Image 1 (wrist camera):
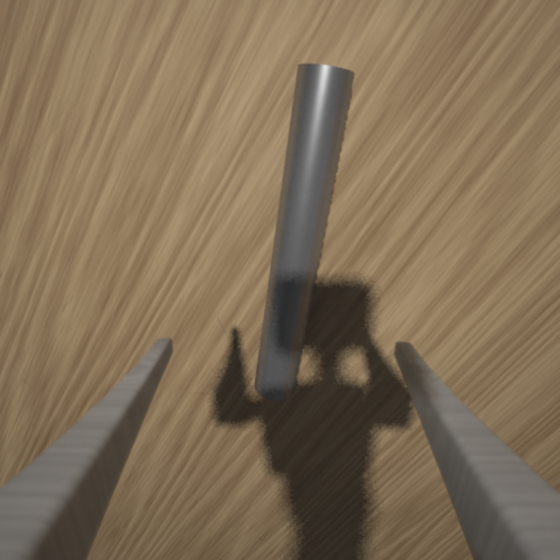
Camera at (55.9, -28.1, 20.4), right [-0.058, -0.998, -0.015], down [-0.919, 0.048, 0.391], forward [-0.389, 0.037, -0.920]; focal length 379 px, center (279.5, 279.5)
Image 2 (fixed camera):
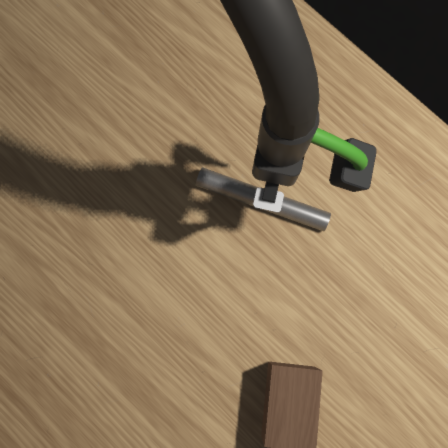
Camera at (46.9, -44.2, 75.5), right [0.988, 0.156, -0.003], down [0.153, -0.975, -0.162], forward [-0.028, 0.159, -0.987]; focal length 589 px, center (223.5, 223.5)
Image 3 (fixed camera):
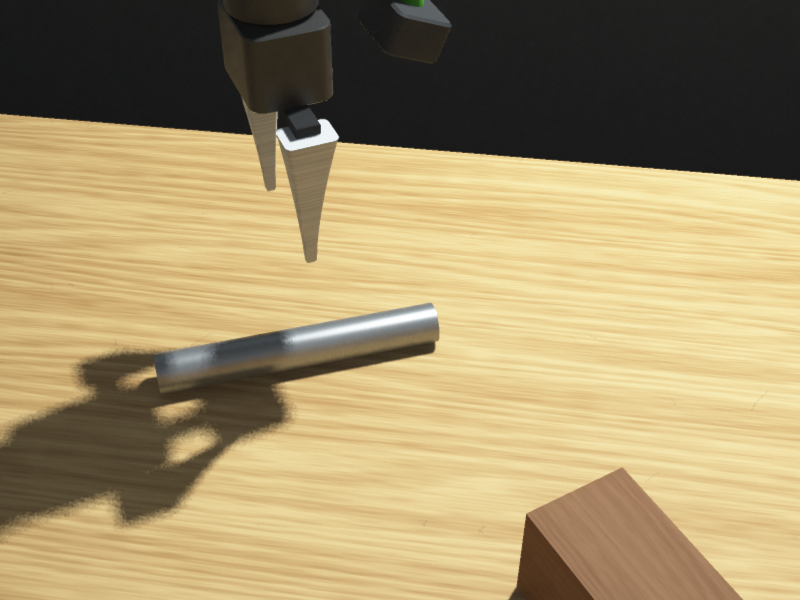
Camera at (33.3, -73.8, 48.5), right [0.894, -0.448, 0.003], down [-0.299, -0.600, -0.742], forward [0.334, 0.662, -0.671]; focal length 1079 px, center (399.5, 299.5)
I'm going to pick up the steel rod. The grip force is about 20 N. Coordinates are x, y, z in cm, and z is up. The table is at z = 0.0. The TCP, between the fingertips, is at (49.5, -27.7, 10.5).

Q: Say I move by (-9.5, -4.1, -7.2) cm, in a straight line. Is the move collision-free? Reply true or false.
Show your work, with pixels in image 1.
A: Path of the gripper's tip: (283, 346) to (363, 414)
Height above the table: 10.5 cm to 3.3 cm
Nothing is in the way.
Answer: true

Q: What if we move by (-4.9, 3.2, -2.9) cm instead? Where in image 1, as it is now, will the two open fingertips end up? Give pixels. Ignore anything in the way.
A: (137, 408) and (295, 411)

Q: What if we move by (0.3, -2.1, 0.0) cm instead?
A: (239, 332) and (465, 335)
